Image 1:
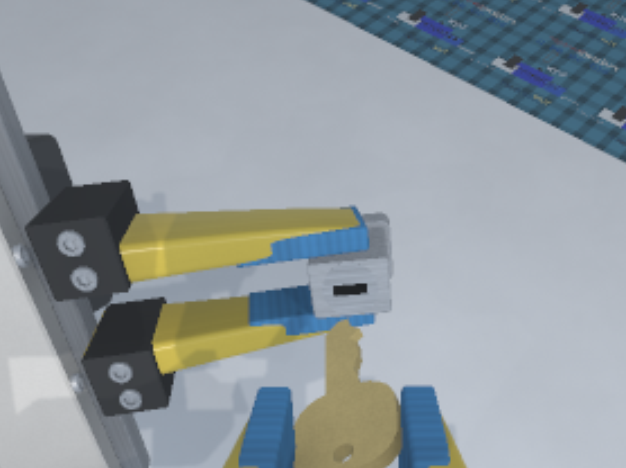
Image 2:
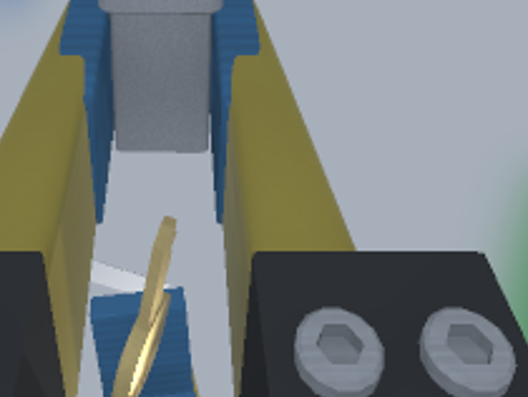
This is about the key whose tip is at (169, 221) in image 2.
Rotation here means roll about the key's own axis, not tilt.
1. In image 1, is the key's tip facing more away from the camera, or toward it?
Away
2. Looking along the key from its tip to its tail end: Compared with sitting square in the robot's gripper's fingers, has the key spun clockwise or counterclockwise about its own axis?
Clockwise
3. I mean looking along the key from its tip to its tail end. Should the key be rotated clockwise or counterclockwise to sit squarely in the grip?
Counterclockwise
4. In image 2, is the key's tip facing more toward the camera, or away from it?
Toward
